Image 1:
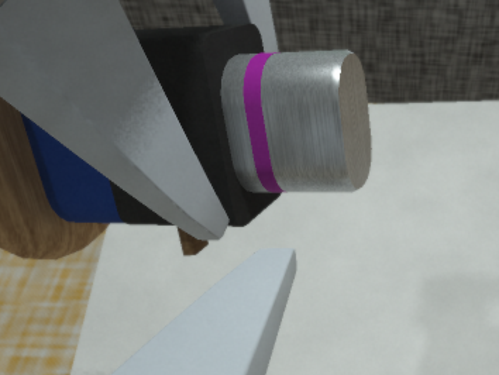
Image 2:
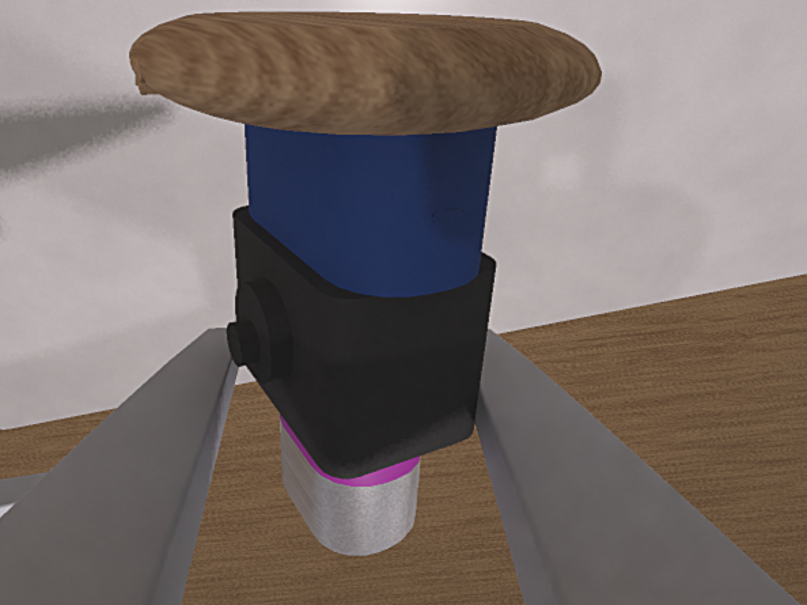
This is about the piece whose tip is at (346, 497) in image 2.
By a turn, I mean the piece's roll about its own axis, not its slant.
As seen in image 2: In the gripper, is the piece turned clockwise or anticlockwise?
anticlockwise
